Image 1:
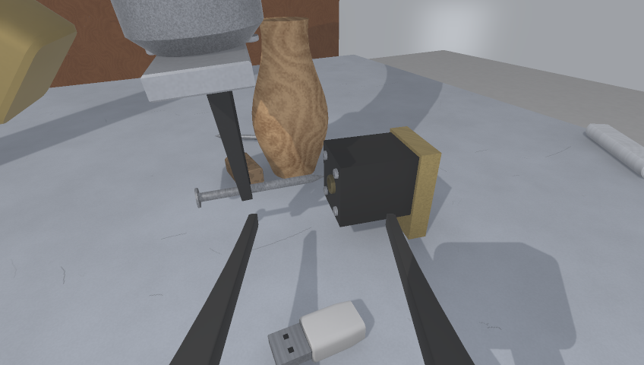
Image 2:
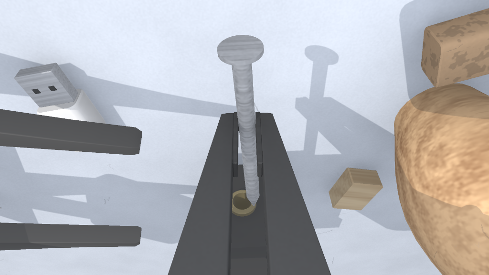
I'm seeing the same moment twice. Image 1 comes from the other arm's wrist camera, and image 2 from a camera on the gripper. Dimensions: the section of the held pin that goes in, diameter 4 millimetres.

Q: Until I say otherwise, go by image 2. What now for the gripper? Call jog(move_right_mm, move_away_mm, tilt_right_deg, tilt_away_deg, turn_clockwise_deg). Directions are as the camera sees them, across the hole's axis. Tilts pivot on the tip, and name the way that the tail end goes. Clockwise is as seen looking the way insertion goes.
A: jog(-3.7, 2.6, 3, 0, 0)
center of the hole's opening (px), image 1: x=329, y=184
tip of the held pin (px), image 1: x=323, y=176
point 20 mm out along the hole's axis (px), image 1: x=286, y=190
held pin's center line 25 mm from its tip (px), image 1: x=271, y=185
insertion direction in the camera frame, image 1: [0.97, -0.14, 0.20]
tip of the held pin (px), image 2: x=253, y=205
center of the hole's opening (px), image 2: x=242, y=201
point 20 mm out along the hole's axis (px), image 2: x=241, y=163
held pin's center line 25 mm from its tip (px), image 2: x=249, y=155
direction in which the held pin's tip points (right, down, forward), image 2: [0.07, 0.67, 0.74]
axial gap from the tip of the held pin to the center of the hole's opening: 1.8 mm
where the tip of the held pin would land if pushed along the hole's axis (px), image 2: x=253, y=207
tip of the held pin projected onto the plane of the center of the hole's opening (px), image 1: x=327, y=175
